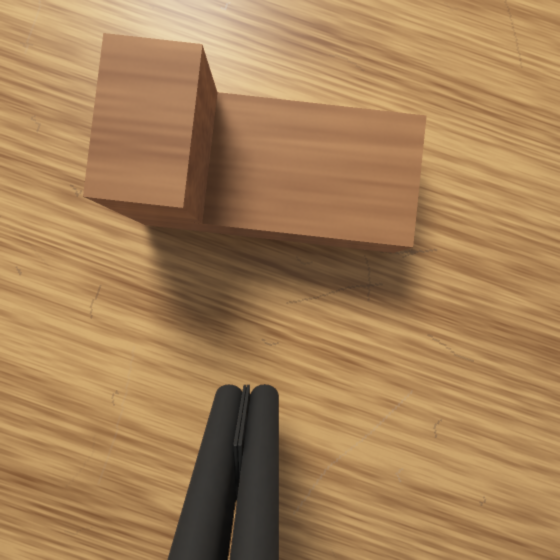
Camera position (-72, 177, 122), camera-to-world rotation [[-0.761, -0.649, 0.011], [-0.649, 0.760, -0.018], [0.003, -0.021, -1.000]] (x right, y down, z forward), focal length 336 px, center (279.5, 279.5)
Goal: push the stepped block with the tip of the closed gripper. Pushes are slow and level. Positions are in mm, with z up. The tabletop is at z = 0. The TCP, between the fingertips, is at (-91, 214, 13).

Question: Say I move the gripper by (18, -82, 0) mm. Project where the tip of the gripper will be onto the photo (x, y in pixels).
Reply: (371, 183)

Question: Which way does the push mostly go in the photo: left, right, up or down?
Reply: up

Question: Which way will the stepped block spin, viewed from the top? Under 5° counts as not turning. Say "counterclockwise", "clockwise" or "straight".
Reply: counterclockwise
